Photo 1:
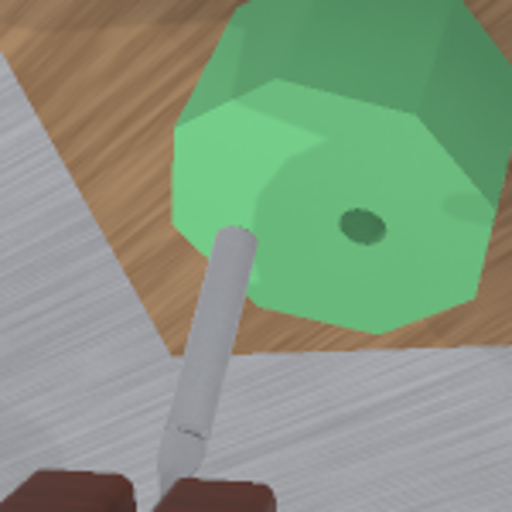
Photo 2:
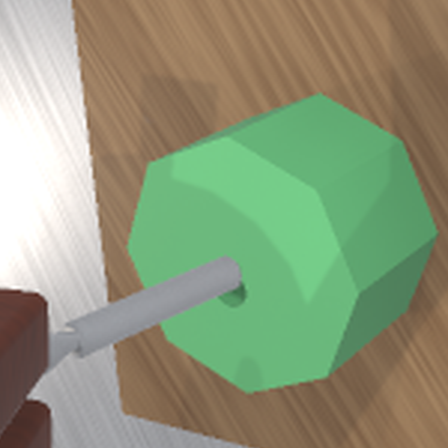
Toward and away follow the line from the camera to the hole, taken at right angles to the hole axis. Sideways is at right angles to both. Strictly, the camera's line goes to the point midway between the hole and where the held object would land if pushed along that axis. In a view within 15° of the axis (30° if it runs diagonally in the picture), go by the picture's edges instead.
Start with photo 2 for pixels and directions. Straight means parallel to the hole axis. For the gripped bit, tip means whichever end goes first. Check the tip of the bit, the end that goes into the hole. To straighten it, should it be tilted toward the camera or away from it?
Away from it

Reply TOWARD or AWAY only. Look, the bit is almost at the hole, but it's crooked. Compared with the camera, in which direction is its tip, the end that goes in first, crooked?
TOWARD

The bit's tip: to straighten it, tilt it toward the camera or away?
Away, by 9.8°.

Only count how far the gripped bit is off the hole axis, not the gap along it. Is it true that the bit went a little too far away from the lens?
No

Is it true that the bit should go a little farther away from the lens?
Yes

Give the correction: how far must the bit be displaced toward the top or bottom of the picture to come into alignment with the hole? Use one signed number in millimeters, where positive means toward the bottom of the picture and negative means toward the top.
+2 mm

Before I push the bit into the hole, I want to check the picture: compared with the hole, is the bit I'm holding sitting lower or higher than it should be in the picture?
higher

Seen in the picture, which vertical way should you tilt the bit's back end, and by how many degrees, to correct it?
Down, 6.7°

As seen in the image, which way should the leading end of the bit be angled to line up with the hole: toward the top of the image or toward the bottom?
top

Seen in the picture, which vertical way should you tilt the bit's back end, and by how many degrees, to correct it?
Down, 6.7°
